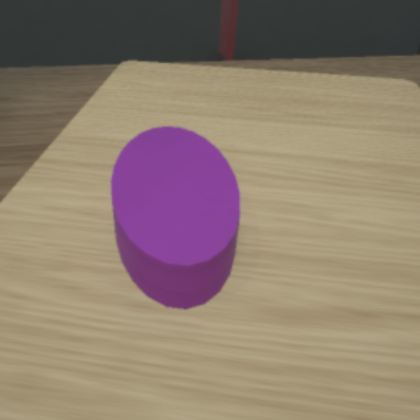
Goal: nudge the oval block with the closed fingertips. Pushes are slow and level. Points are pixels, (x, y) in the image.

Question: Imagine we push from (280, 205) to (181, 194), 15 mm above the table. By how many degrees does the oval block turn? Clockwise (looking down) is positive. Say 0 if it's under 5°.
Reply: 0
